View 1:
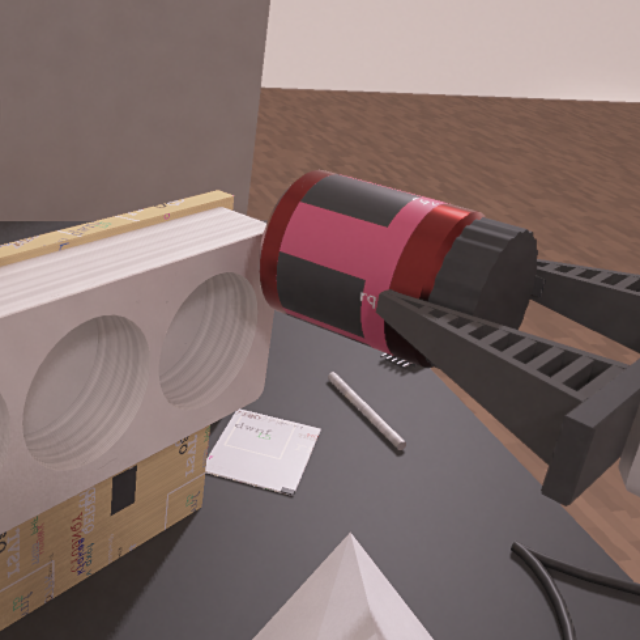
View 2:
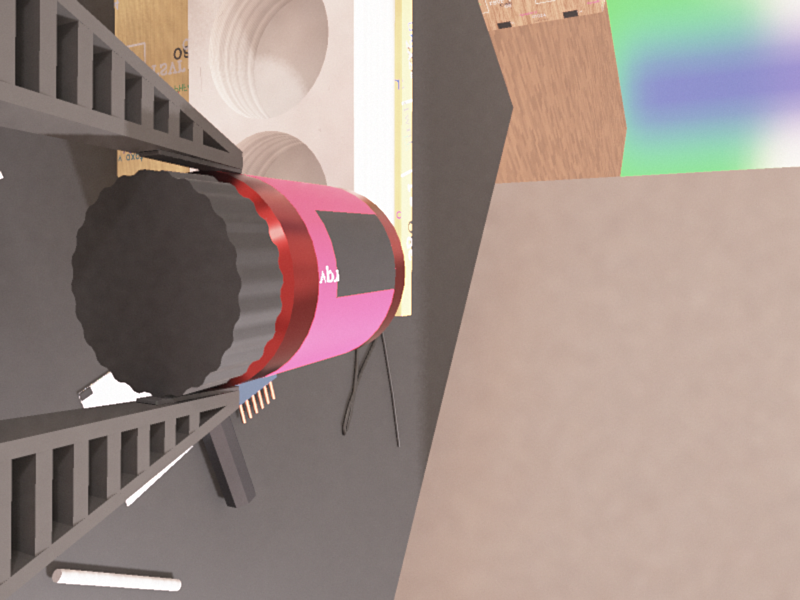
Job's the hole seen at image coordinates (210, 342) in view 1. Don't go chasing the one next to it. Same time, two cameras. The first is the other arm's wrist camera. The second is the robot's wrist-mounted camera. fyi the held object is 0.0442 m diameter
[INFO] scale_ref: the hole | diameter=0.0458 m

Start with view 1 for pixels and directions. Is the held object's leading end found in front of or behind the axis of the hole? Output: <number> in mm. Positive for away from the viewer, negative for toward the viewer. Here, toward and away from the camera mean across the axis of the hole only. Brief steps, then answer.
View 1: leading end at [298, 240], hole at [210, 342]
View 2: leading end at [334, 270], hole at [266, 205]
Let g be the gap along the axis, d the offset away from view 1's camera, and s the offset downward in view 1
s ≈ -39.0 mm
In view 1 it looks 10.4 mm out along the axis: 0.83 g + 0.56 d + 0.05 s = 10.4
In view 2 it looks 14.8 mm across the axis (down is positive): 0.94 d - 0.34 s = 14.8
Solving: g = 13.8 mm, d = 1.6 mm
Answer: 1.6
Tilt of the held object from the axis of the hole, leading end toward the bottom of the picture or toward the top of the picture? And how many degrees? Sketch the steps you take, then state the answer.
Leading end at [298, 240]
50 mm back along its center line: [450, 290]
If it were straight, that would be at [446, 295]
The difference has a component of 7.0 px toward the top of the picture
At about 3.72 px/mm, that's 7.0 / 3.72 = 1.9 mm
Its back end leans asin(1.9 / 50) = 2° that way, so its leading end points toward the bottom of the picture
Answer: down, 2°
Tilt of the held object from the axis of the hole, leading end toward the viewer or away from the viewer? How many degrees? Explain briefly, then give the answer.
If it were straight, the held object would be seen about 58° from end-on
It's seen about 60° from end-on
Its back end leans 60 - 58 = 2° away from the viewer, so its leading end points toward the viewer
Answer: toward, 2°
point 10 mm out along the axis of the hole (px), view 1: [235, 354]
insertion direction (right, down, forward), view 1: [-0.74, -0.34, 0.57]
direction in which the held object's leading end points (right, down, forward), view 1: [-0.77, -0.31, 0.56]
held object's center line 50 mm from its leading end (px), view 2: [207, 280]
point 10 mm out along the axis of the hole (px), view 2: [245, 202]
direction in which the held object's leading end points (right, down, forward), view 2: [0.43, -0.08, 0.90]
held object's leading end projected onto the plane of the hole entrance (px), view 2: [360, 270]
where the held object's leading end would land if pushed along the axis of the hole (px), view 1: [263, 227]
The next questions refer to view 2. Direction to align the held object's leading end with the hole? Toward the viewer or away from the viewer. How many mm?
away, 35.1 mm
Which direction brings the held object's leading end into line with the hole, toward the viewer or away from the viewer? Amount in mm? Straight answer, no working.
away, 35.1 mm
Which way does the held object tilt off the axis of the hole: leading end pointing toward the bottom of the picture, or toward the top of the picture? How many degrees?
up, 2°
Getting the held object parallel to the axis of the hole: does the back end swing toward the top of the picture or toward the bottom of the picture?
up
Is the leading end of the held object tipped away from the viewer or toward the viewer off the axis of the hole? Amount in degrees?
away, 1°
